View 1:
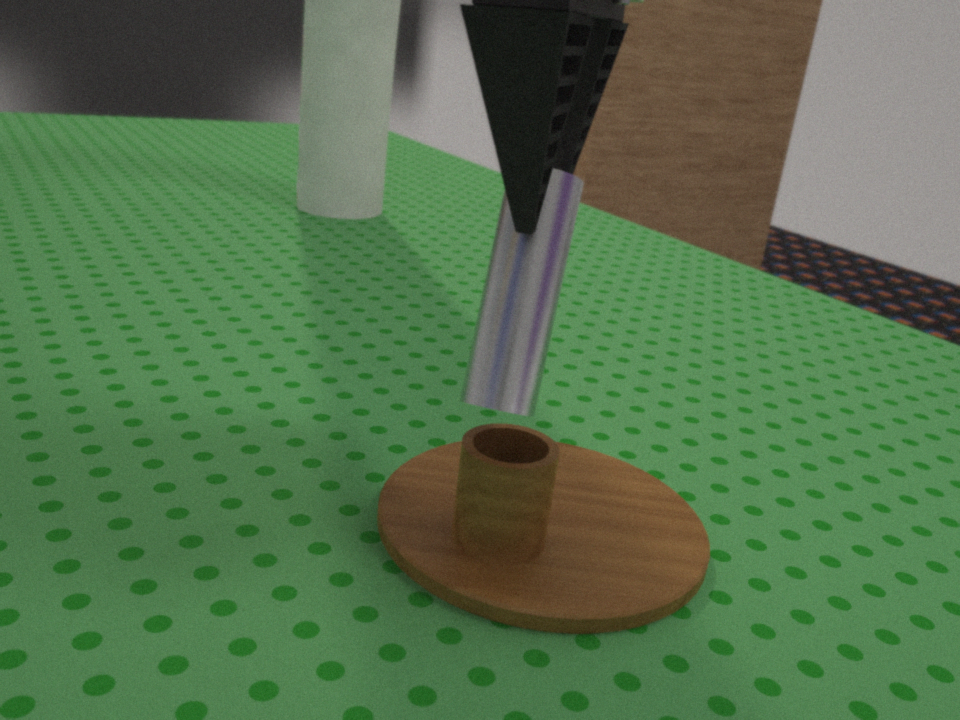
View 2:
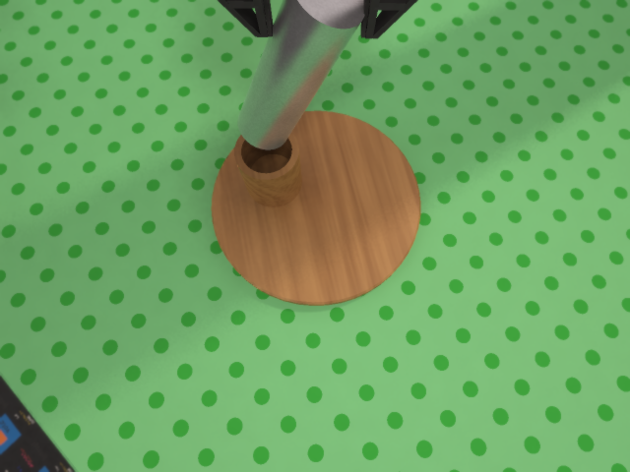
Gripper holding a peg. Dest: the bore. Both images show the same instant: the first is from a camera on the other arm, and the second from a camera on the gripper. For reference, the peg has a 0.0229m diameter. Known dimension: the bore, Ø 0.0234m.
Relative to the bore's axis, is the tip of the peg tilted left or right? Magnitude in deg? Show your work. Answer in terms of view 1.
Tip at (496, 408)
50 mm back along its center line: (531, 245)
If it were straight, that would be at (517, 245)
The difference has a component of 13.1 px right
At about 3.46 px/mm, that's 13.1 / 3.46 = 3.8 mm
Its tail end leans asin(3.8 / 50) = 4° that way, so its tip points left
Final answer: left, 4°

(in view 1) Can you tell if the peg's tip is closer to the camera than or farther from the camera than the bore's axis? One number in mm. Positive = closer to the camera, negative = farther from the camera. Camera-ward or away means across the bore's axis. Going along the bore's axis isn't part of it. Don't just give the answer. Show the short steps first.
View 1: tip at (496, 408), bore at (510, 445)
View 2: tip at (263, 126), bore at (266, 150)
Let g be the gap along the axis, d the offset away from view 1's camera, and s the offset to the right in view 1
s ≈ -5.6 mm
In view 1 it looks 10.1 mm out along the axis: 0.9 g + 0.44 d + 0.01 s = 10.1
In view 2 it looks 1.3 mm across the axis (right is positive): 1.0 d - 0.06 s = 1.3
Solving: g = 10.8 mm, d = 1.0 mm
Final answer: -1.0

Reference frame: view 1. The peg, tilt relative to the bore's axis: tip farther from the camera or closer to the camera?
closer
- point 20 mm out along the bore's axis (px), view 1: (519, 384)
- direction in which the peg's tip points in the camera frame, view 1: [-0.21, 0.98, -0.01]
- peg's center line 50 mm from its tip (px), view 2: (303, 46)
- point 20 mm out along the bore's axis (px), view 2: (260, 125)
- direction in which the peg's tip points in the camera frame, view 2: [-0.39, 0.29, 0.87]
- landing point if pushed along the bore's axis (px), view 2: (266, 139)
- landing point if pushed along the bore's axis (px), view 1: (492, 441)

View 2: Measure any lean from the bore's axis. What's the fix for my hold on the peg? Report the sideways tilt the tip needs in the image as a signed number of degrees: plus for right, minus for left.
22°

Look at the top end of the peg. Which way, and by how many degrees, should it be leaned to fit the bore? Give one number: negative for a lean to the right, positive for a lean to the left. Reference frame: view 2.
+22°

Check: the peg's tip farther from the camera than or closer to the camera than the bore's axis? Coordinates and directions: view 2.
farther

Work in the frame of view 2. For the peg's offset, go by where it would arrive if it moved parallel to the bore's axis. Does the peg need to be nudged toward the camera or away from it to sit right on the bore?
Toward it
